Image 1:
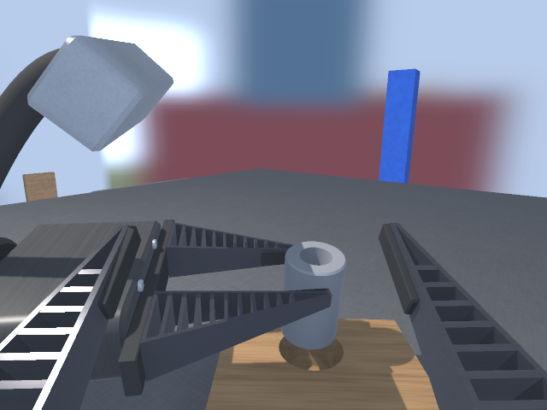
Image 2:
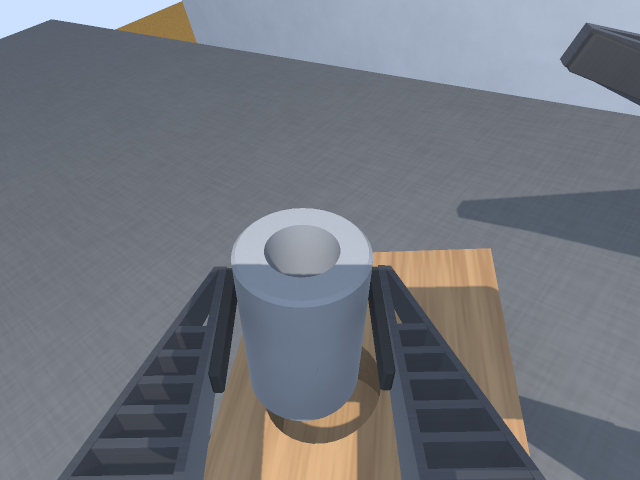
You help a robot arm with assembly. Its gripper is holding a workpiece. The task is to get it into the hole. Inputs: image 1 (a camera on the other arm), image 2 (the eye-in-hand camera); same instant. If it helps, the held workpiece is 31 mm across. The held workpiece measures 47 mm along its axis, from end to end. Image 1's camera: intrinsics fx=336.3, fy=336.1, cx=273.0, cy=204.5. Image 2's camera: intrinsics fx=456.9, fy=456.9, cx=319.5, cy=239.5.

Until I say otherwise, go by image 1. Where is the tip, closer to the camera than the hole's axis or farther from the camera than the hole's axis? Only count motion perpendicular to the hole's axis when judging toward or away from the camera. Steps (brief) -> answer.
Image 1: tip at (308, 327), hole at (310, 348)
Image 2: tip at (304, 369), hole at (321, 384)
Let g be the gap along the axis, d the offset away from image 1's camera, and s the offset to the right in image 1
s ≈ -1.9 mm
In image 1 it looks 10.5 mm out along the axis: 0.81 g + 0.58 d = 10.5
In image 2 it looks -3.3 mm across the axis (right is positive): -0.85 d + 0.52 s = -3.3
Solving: g = 11.0 mm, d = 2.7 mm
So: farther
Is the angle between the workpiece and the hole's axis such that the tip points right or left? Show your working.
Tip at (308, 327)
30 mm back along its center line: (313, 284)
If it were straight, that would be at (310, 278)
The difference has a component of 2.6 px right
At about 1.89 px/mm, that's 2.6 / 1.89 = 1.4 mm
Its back end leans asin(1.4 / 30) = 3° that way, so its tip points left
So: left
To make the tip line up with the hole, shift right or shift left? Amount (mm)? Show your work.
Tip at (308, 327), hole at (310, 348)
Gap along the axis ≈ 11.0 mm
Pushed straight in, it lands at (307, 344)
Its miss has a component of 3.4 px left
Scale that way ≈ 1.79 px/mm
Offset = 3.4 / 1.79 = 1.9 mm
So: right, 1.9 mm
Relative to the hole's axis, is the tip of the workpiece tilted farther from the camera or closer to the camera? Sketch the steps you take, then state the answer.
Tip at (308, 327)
30 mm back along its center line: (313, 284)
If it were straight, that would be at (310, 278)
The difference has a component of 4.7 px closer to the camera
At about 0.82 px/mm, that's 4.7 / 0.82 = 5.7 mm
Its back end leans asin(5.7 / 30) = 11° that way, so its tip points farther from the camera
So: farther
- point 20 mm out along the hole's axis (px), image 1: (312, 315)
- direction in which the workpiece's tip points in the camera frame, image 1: [-0.04, 0.91, 0.41]
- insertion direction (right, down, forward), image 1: [-0.02, 0.97, 0.22]
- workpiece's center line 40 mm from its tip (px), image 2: (302, 272)
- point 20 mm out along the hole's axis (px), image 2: (308, 346)
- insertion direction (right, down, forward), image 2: [0.18, 0.73, 0.66]
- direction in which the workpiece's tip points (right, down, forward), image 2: [-0.01, 0.74, 0.67]
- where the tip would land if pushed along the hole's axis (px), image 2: (311, 388)
